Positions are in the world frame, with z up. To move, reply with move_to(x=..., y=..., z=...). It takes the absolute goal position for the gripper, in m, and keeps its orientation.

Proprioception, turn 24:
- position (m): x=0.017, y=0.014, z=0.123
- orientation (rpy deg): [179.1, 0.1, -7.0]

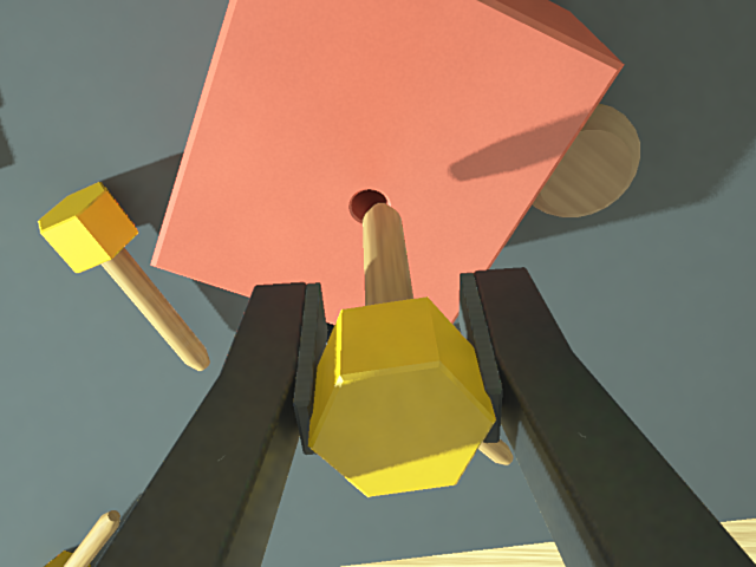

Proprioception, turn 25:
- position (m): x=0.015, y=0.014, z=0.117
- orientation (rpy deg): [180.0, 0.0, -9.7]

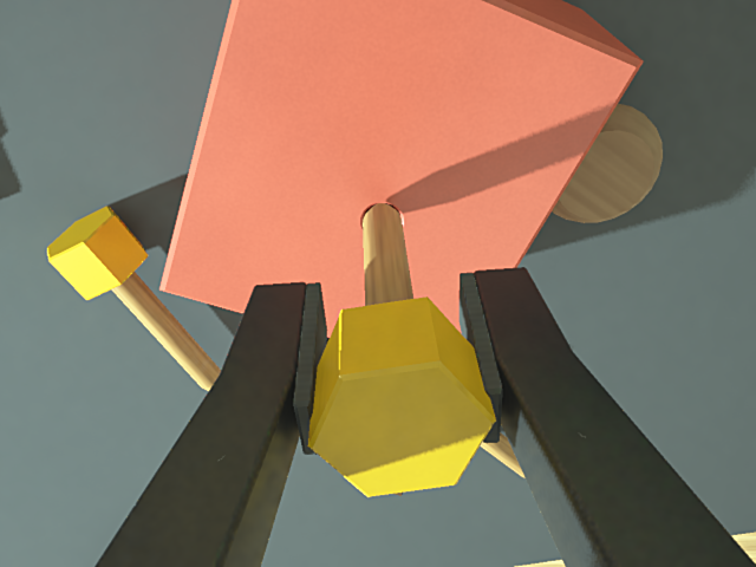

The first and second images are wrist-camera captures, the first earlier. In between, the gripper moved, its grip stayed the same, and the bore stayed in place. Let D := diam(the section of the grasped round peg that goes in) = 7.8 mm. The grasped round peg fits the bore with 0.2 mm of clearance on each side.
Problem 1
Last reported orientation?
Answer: [180.0, 0.0, -9.7]
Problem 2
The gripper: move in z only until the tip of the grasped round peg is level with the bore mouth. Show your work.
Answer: Now at x=0.015, y=0.014, z=0.117
Move by x=0.000, y=0.000, z=-0.002
x: 0.015 + 0.000 = 0.015
y: 0.014 + 0.000 = 0.014
z: 0.117 - 0.002 = 0.115
Final answer: move_to(x=0.015, y=0.014, z=0.115)
